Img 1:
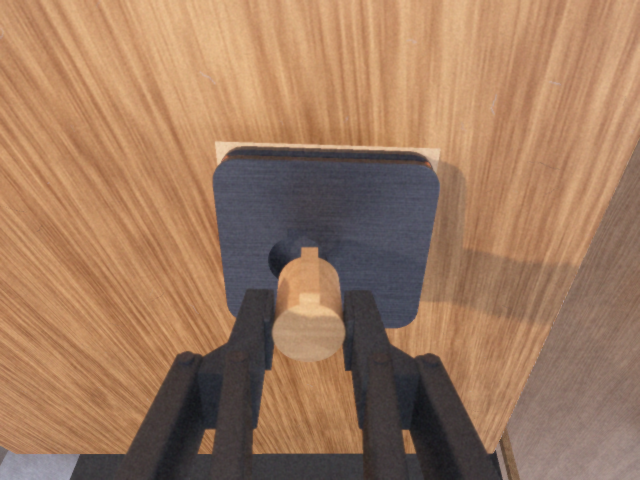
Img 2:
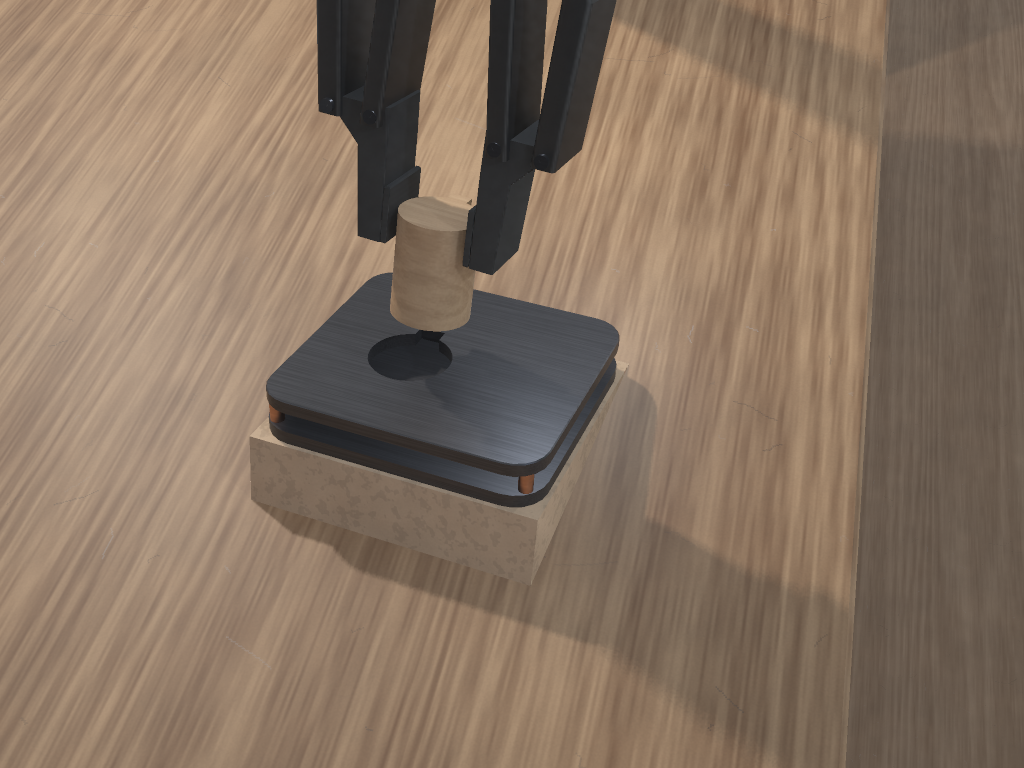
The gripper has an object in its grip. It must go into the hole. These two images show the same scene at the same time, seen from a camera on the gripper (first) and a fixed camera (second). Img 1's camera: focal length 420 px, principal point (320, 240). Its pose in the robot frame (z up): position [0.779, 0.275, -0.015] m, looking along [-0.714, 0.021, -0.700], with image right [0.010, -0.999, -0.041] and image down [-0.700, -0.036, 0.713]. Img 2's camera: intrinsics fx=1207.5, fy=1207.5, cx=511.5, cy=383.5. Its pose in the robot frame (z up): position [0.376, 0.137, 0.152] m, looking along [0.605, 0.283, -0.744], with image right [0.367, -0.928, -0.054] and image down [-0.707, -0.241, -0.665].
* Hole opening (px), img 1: (297, 262)
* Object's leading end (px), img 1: (308, 282)
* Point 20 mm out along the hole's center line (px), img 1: (294, 287)
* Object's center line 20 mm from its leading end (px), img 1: (308, 308)
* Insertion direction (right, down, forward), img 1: [0.04, -0.52, 0.86]
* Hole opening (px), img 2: (410, 356)
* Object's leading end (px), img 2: (430, 311)
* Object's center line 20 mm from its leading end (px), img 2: (435, 258)
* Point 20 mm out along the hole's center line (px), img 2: (409, 307)
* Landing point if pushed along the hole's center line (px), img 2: (430, 358)
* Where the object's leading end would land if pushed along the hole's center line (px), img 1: (311, 259)
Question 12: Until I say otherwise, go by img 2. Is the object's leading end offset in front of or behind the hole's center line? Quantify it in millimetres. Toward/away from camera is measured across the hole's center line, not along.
1.1 mm in front
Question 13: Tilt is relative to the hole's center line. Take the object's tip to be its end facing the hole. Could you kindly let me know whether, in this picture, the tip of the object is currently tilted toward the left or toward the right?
The tip is tilted toward the left.
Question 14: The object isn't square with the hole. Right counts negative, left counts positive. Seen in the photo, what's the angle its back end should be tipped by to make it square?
5.2°
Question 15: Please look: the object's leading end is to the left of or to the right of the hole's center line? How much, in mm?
6.9 mm right
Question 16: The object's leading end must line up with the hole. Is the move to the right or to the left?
Left
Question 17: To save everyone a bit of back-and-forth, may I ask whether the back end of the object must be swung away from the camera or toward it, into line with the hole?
Toward
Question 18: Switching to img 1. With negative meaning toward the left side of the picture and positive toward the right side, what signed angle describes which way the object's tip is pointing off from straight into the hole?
-2.7°
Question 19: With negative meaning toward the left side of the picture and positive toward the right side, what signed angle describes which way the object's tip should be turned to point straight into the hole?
+2.7°
